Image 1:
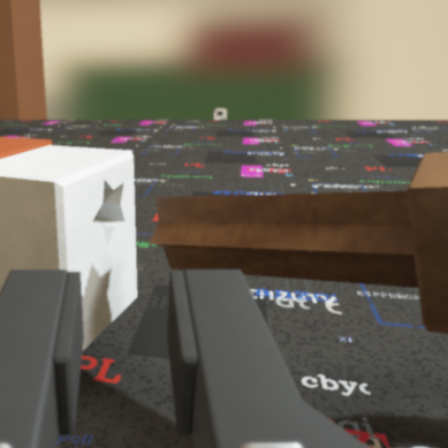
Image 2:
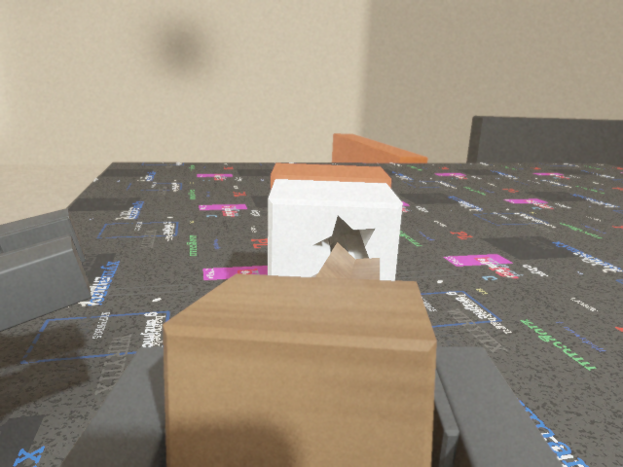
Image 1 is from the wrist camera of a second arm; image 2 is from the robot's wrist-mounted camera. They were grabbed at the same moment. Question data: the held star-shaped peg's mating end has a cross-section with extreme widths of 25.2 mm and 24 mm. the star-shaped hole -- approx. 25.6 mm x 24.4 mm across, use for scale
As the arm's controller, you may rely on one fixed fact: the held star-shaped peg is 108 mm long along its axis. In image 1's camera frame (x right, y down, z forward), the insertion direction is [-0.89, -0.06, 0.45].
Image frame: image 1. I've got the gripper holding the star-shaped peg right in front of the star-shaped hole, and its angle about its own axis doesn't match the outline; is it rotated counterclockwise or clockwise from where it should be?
It's rotated 2° counterclockwise from where it should be.

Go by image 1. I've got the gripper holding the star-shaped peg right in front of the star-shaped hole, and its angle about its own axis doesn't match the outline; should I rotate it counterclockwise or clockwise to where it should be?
Rotate it 2° clockwise.

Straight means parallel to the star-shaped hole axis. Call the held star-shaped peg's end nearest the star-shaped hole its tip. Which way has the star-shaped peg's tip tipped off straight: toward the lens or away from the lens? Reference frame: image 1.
Away from the lens, by 12°.

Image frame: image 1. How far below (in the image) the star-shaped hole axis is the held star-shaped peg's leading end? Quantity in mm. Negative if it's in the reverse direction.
4.0

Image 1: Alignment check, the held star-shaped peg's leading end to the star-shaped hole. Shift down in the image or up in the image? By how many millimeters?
4.0 mm up

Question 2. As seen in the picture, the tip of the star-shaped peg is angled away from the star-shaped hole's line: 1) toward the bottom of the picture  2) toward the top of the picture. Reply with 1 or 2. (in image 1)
1

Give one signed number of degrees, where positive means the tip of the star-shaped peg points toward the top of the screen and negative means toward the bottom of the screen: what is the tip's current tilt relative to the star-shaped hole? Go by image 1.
-6
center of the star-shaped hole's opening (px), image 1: (111, 210)
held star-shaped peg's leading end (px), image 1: (169, 229)
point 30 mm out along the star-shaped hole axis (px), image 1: (189, 220)
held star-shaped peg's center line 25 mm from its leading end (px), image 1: (237, 230)
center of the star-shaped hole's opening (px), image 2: (346, 246)
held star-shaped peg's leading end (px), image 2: (348, 278)
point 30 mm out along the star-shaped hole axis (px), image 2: (353, 275)
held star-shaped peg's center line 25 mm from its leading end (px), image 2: (342, 296)
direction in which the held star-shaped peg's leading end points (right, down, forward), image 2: [0.14, -0.12, 0.98]
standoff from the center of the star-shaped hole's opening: 23.1 mm
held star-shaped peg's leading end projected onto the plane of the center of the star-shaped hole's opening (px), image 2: (343, 255)
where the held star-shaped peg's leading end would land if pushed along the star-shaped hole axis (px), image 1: (110, 221)

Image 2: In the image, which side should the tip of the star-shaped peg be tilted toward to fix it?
Left

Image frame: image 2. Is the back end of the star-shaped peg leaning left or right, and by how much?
Left, 6°
